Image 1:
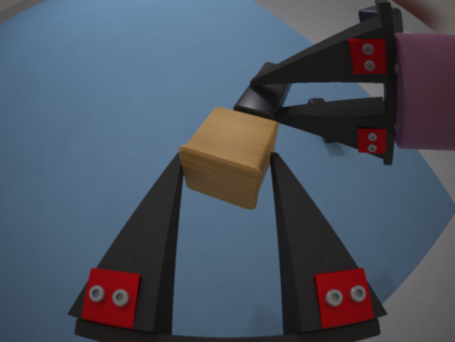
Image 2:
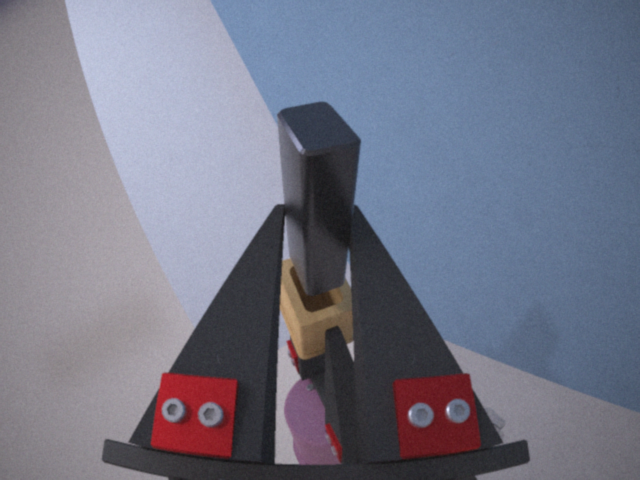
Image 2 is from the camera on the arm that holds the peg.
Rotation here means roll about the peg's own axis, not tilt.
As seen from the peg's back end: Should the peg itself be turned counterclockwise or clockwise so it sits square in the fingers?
Clockwise
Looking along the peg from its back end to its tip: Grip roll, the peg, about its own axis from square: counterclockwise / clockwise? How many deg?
Counterclockwise, 22°
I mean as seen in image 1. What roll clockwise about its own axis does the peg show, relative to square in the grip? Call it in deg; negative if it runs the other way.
22
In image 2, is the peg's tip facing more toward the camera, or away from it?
Away
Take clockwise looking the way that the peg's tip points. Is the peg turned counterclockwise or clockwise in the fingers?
Counterclockwise
